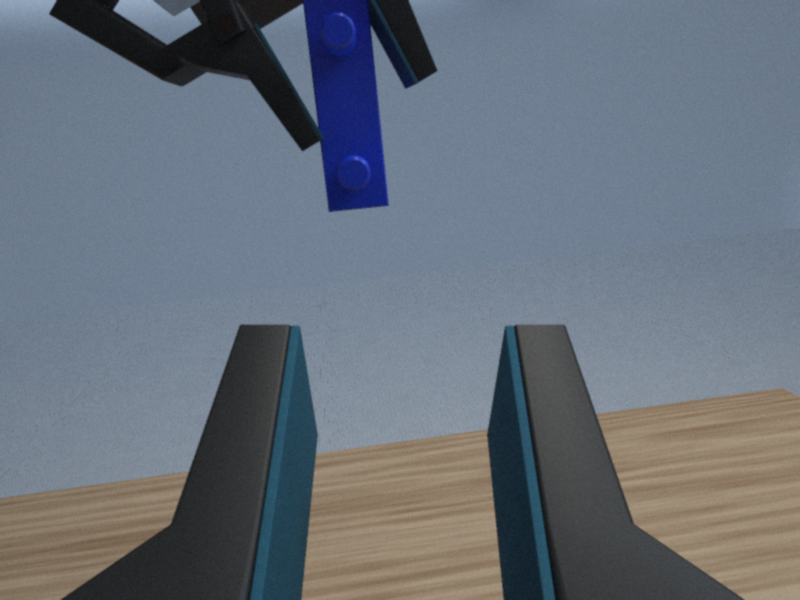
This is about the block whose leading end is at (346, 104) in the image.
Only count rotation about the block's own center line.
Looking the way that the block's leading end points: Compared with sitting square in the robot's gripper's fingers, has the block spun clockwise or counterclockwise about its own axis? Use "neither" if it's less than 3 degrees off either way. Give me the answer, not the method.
Counterclockwise

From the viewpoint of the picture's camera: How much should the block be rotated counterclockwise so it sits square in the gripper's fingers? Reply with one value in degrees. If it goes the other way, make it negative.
24

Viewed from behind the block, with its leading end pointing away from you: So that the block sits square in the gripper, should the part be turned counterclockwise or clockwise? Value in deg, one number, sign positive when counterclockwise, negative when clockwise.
-24
